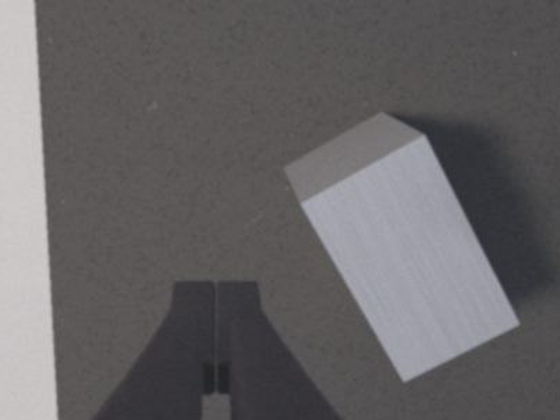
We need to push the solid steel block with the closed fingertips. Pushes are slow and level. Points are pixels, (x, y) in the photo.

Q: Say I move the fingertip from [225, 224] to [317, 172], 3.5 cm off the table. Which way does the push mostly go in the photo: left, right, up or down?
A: right

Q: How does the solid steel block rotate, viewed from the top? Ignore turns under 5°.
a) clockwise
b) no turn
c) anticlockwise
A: a
